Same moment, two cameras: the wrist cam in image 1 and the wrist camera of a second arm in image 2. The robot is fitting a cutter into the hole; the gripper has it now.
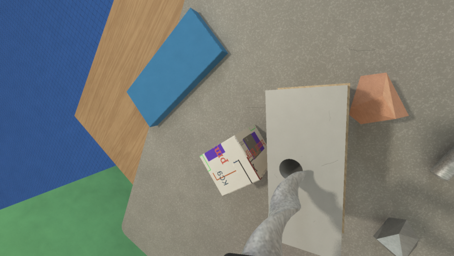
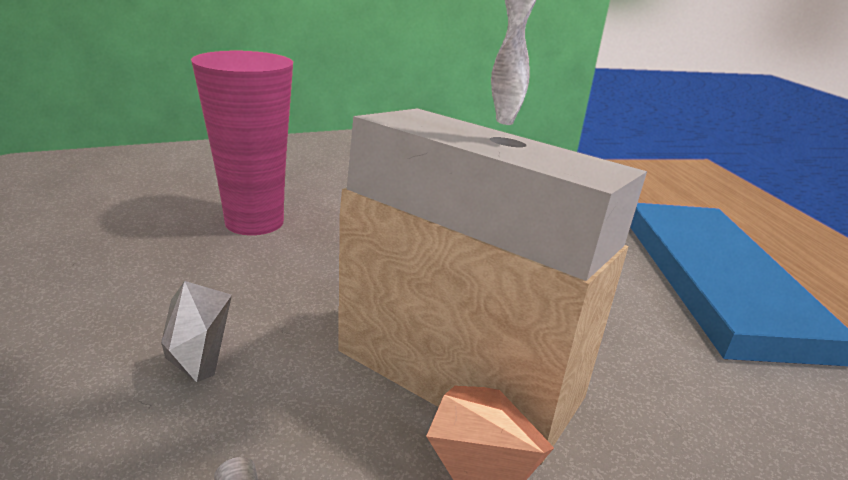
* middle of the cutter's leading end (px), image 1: [295, 177]
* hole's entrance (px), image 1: [290, 170]
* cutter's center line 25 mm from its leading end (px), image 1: [285, 204]
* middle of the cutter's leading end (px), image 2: [504, 121]
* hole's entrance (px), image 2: [508, 142]
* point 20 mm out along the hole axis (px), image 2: [519, 84]
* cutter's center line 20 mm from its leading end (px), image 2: [512, 60]
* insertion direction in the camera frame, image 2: [-0.14, 0.91, 0.39]
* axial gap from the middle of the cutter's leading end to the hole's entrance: 8 mm
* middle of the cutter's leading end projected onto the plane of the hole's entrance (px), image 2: [500, 143]
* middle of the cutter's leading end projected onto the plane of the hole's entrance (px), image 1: [298, 172]
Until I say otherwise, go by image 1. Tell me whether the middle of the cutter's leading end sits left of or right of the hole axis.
right
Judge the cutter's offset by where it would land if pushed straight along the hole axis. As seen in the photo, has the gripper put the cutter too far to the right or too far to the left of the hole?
It has put it too far to the right.
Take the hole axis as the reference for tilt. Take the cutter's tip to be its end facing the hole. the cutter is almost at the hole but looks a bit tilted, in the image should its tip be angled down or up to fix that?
its tip should be angled down.
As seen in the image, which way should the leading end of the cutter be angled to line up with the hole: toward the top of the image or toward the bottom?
bottom
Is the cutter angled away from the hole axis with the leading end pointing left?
yes
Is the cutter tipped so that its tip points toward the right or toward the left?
Its tip points toward the left.
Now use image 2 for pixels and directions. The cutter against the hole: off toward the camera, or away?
toward the camera
